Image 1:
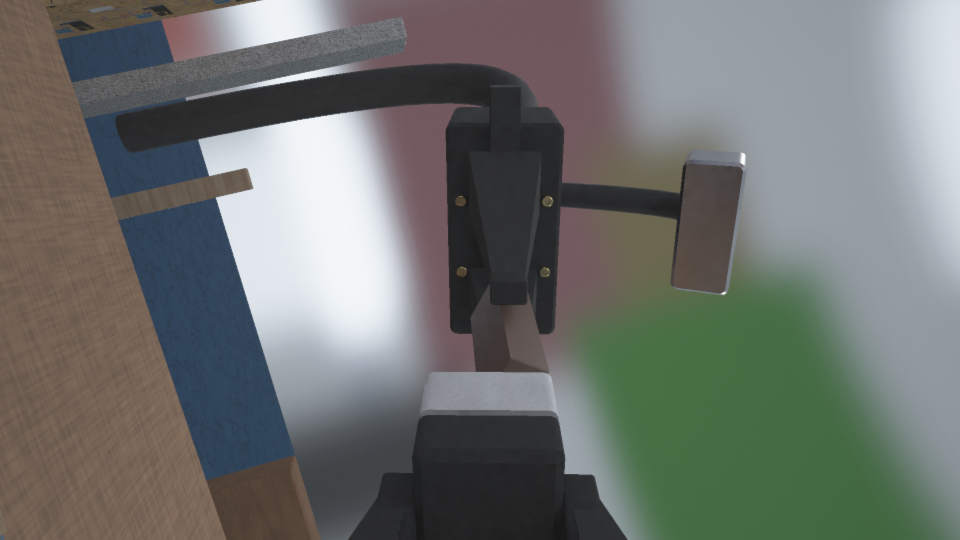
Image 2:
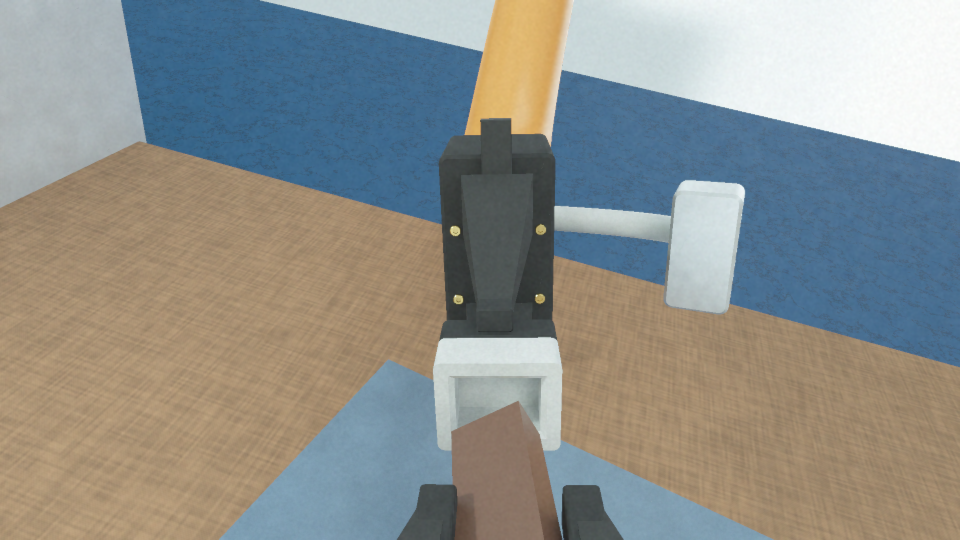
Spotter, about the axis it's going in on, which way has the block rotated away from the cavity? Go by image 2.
Counterclockwise
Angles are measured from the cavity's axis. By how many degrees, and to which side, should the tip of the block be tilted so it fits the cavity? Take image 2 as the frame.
6° to the right
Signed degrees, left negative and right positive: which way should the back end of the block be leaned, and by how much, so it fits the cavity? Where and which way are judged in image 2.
-6°
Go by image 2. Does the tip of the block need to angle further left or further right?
Further right
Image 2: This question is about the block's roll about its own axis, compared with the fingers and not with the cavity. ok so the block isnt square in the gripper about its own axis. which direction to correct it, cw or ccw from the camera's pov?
cw
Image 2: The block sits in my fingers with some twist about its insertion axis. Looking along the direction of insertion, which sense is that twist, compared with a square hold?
Counterclockwise
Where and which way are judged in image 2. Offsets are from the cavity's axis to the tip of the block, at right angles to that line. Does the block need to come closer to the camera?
No.
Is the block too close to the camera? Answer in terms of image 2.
Yes.
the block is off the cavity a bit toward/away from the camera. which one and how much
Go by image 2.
toward, 7 mm
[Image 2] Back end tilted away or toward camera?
away
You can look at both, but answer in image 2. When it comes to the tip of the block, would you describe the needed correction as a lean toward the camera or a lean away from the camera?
Away
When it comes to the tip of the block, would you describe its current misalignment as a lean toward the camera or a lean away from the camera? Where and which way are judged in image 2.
Toward
